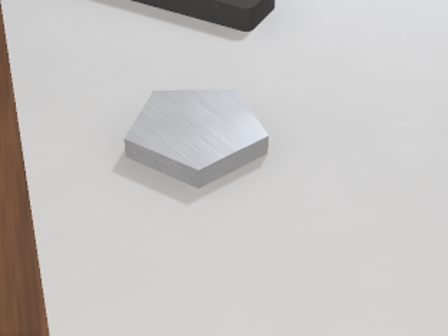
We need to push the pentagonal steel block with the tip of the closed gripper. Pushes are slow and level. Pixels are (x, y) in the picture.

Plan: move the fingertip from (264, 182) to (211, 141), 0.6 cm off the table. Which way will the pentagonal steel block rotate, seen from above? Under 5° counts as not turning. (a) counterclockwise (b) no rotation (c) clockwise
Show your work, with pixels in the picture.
In the picture, it goes mostly left.
The center of mass is at (196, 132).
The push's line passes through the center of mass.
Pushing left, through the center of mass, slides it with almost no turn.
Answer: b
